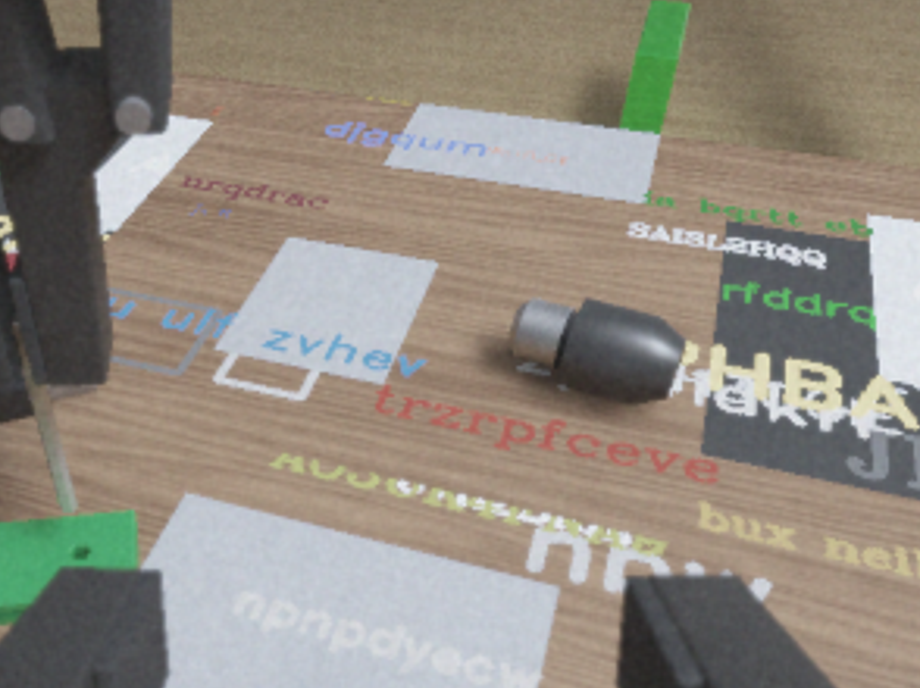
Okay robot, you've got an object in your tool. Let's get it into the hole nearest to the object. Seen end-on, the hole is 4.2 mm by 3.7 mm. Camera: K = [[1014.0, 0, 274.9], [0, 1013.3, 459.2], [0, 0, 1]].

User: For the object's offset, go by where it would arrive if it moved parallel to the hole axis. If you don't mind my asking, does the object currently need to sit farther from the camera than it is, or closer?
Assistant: closer
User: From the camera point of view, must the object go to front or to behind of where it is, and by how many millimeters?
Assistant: To front, 3.4 mm
